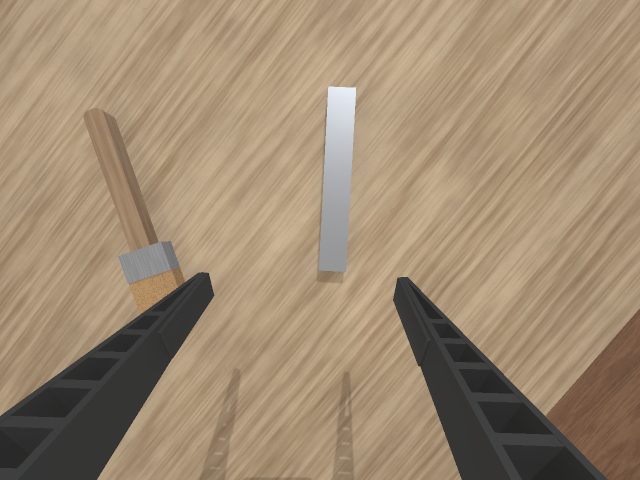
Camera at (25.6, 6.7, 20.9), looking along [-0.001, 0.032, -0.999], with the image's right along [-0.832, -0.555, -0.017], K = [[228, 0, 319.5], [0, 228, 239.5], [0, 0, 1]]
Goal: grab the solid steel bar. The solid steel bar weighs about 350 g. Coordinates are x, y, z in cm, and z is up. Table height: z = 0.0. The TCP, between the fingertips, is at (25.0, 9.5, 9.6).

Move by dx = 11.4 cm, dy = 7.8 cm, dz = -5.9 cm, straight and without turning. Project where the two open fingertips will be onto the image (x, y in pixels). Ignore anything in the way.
(72, 268) and (190, 270)

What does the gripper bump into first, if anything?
Nothing

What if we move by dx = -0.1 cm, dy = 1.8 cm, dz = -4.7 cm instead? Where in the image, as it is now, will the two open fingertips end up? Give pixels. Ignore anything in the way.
(231, 290) and (360, 294)

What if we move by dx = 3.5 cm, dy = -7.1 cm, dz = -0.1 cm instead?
(230, 128) and (415, 130)

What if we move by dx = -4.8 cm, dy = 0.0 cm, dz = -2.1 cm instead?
(295, 320) and (451, 325)

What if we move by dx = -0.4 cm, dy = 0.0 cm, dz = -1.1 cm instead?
(227, 284) and (395, 288)

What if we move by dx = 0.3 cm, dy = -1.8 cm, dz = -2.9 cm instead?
(245, 247) and (392, 251)

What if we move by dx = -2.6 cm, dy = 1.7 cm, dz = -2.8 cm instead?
(253, 319) and (400, 323)

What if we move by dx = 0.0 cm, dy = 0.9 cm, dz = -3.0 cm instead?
(227, 285) and (371, 289)
